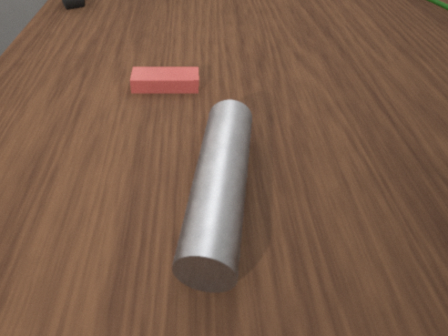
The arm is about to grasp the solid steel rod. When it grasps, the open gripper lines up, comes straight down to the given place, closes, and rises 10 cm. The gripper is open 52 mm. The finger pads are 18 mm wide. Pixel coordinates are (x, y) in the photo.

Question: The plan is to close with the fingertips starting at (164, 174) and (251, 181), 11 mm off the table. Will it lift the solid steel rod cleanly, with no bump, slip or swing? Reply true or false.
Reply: true
